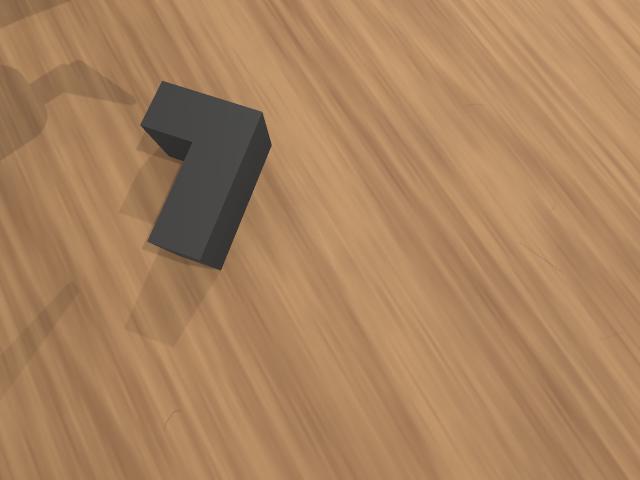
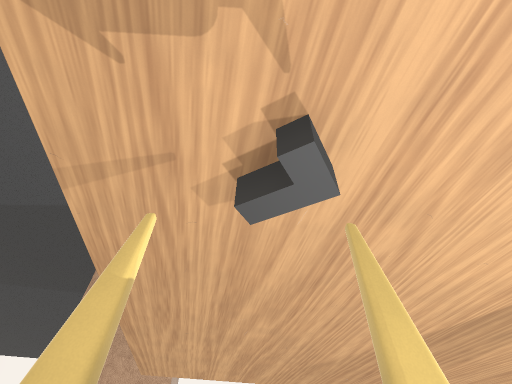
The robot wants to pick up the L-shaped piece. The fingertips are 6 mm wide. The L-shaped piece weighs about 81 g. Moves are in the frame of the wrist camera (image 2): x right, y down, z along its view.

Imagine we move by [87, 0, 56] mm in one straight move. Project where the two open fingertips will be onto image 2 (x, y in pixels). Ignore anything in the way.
[309, 208] and [443, 215]

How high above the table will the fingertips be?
47 mm

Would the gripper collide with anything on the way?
No.

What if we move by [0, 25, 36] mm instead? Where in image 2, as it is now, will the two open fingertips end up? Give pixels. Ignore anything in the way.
[177, 251] and [326, 258]

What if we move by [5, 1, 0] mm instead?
[165, 218] and [354, 228]

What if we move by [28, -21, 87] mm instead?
[229, 180] and [345, 186]

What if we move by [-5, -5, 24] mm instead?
[161, 204] and [323, 213]
